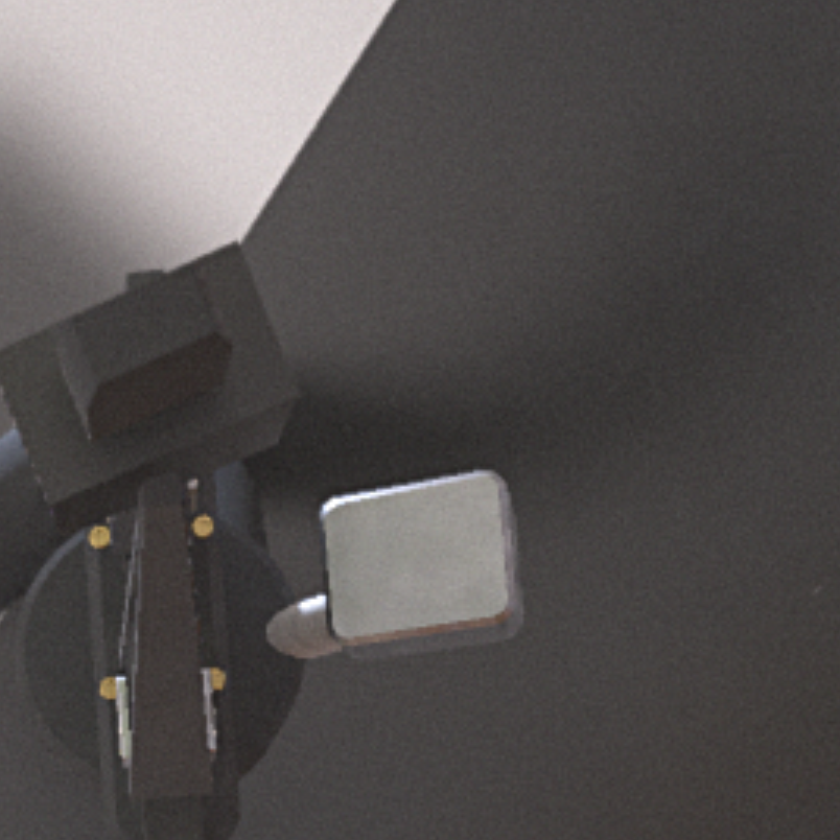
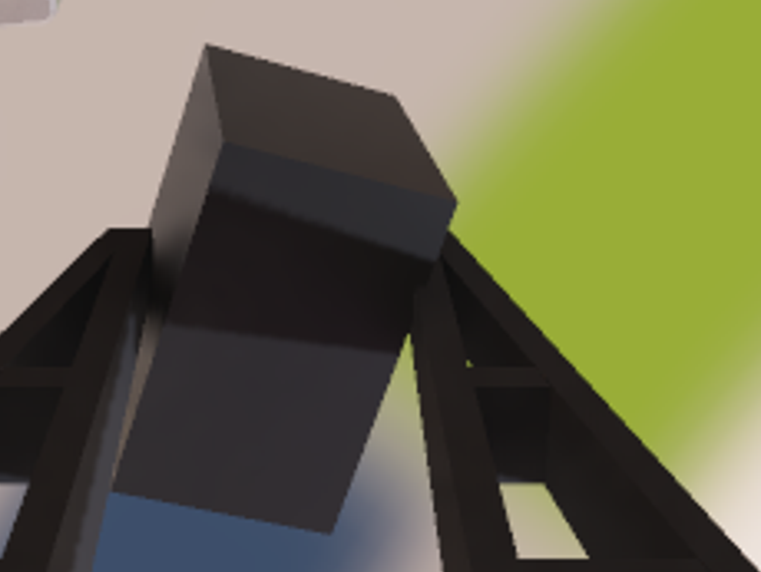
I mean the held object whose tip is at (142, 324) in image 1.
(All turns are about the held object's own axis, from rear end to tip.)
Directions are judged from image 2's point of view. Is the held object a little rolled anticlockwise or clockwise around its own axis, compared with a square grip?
clockwise
